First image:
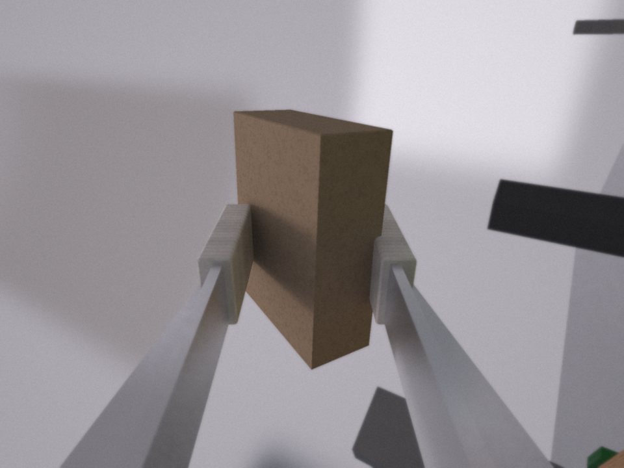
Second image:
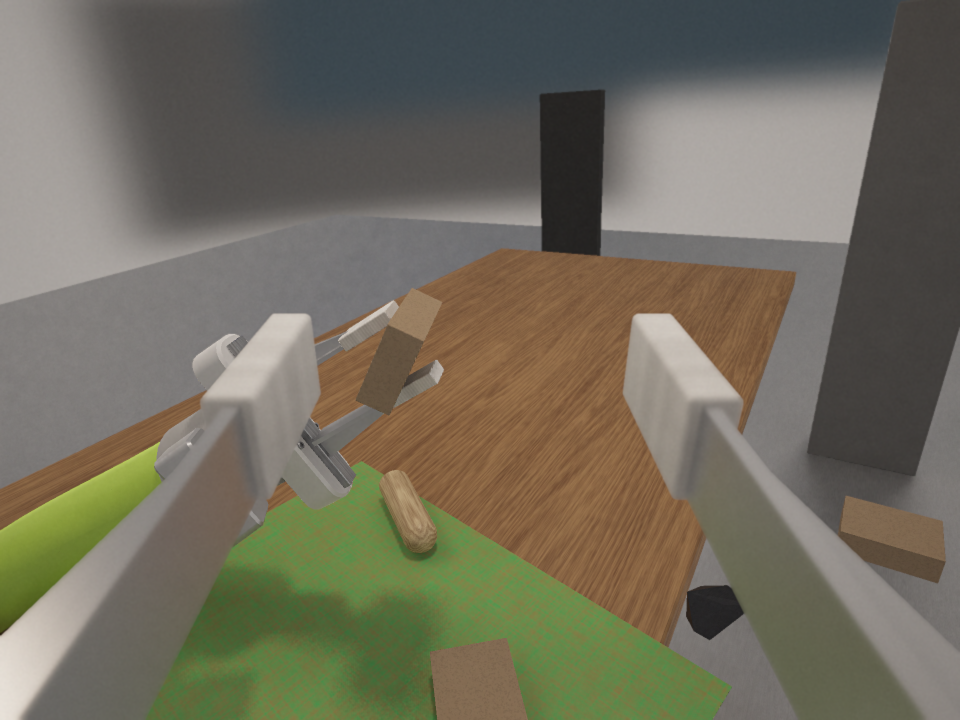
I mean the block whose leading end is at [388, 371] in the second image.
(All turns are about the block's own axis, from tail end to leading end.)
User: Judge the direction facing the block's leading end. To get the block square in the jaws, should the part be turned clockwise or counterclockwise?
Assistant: clockwise
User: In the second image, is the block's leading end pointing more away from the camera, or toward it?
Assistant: toward
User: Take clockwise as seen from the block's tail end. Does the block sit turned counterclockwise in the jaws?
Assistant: no
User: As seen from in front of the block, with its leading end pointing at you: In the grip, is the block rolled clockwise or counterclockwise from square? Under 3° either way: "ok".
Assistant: counterclockwise
